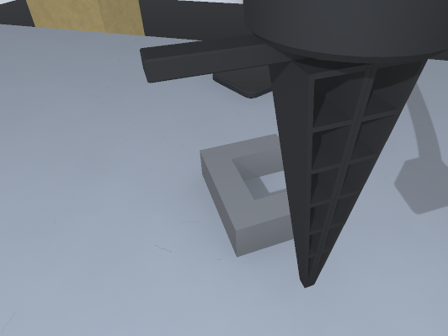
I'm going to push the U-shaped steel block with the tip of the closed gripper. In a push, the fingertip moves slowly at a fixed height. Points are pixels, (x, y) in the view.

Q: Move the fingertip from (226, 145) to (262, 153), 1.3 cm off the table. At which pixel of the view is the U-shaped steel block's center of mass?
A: (251, 188)

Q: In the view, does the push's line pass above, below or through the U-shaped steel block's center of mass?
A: Above it

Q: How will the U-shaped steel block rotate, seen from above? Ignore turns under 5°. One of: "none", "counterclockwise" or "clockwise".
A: clockwise
